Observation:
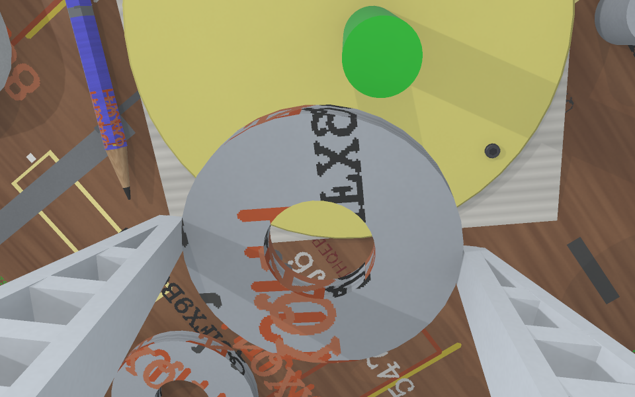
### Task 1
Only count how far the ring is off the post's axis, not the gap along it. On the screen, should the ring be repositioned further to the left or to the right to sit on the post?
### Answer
It should be repositioned further to the right.

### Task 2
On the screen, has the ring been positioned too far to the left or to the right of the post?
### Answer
It has been positioned too far to the left.

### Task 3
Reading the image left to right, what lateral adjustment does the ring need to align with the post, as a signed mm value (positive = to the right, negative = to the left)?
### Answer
+12.9 mm

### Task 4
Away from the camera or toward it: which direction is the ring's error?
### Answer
Away from the camera.
